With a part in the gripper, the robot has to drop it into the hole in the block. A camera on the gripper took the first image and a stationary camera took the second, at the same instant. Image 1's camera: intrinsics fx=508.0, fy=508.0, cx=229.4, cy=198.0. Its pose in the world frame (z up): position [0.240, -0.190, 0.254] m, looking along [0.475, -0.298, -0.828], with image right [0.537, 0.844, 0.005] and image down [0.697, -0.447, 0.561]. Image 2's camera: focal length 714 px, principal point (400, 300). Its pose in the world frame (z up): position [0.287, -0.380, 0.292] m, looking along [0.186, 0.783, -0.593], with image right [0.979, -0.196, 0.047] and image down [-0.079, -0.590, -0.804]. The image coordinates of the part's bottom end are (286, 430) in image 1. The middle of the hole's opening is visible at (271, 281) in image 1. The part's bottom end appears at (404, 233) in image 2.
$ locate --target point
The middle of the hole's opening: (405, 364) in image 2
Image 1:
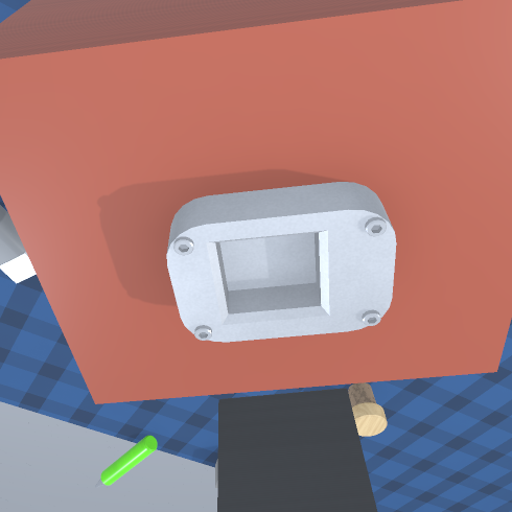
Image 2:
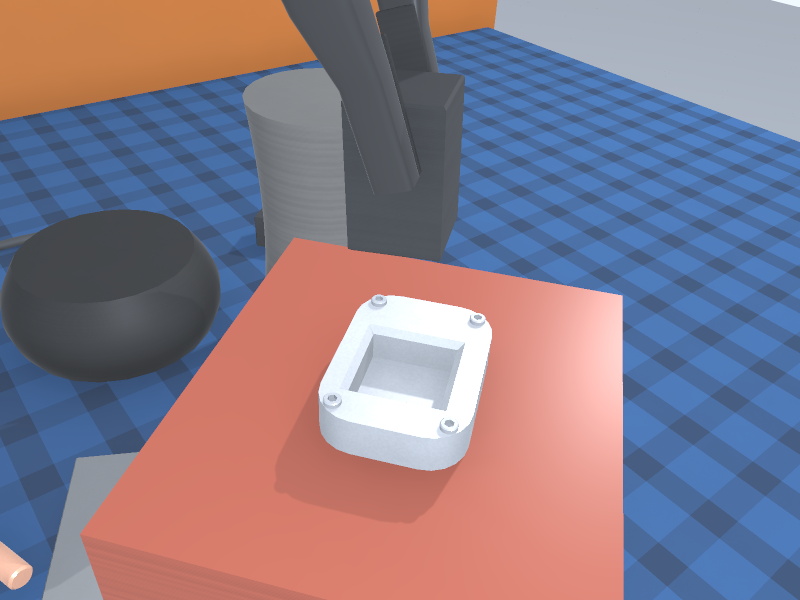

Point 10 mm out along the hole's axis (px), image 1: (274, 309)
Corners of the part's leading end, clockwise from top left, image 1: (222, 398), (342, 388), (343, 458), (236, 467)
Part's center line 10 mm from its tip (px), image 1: (292, 482)
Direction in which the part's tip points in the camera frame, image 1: [-0.01, -0.52, 0.86]
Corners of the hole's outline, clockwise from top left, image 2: (373, 328), (457, 345), (440, 404), (348, 385)
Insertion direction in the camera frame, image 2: [-0.05, 0.80, 0.59]
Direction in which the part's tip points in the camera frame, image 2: [0.00, 0.82, 0.58]
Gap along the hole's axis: 4.3 cm
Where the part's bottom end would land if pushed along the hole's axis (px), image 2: (397, 362)
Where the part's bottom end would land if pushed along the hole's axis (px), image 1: (270, 274)
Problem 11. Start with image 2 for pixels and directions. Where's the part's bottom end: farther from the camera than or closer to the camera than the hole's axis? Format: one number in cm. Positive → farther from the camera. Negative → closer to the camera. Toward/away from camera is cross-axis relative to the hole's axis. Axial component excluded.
0.0
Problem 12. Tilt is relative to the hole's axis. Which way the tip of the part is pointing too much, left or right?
It points too much to the right.
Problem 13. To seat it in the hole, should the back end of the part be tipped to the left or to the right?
right
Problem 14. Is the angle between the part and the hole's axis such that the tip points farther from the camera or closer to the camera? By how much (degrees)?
1° closer
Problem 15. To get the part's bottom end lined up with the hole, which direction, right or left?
Right
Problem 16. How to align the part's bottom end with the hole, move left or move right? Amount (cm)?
0.2 cm right
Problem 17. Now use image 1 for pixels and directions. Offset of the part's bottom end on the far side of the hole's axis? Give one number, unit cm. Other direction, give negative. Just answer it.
-0.2
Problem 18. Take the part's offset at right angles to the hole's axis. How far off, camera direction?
2 mm too close to the camera.
